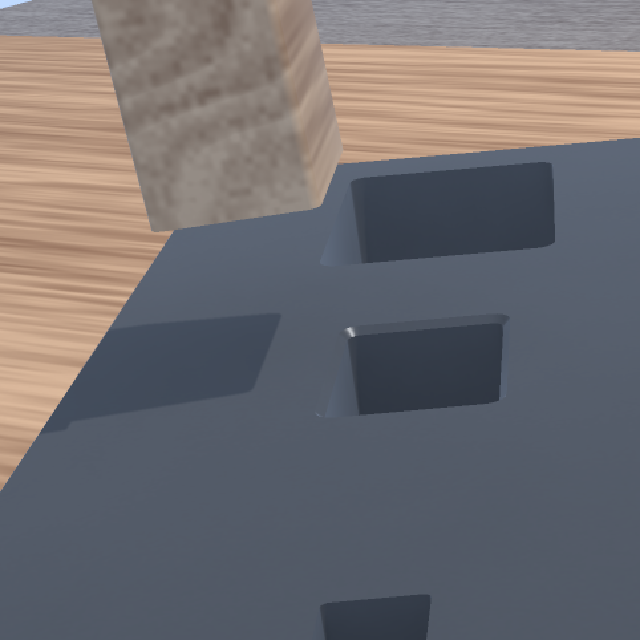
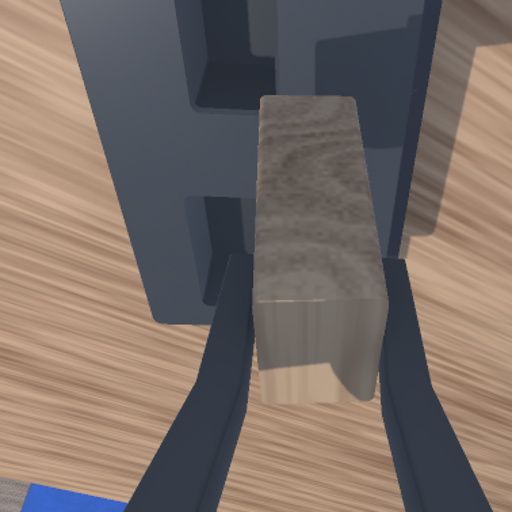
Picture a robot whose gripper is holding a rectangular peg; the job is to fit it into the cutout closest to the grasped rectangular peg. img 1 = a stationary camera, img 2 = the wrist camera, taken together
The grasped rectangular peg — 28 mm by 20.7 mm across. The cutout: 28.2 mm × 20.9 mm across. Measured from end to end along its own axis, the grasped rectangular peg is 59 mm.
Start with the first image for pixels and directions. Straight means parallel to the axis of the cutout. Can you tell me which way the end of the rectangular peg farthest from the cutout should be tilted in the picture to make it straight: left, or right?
Right

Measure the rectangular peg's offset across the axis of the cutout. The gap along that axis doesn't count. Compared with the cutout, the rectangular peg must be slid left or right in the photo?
Right

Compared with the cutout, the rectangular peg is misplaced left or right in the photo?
Left

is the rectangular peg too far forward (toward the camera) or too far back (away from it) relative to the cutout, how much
too far back, 14.2 mm

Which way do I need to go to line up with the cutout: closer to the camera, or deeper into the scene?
Closer to the camera.
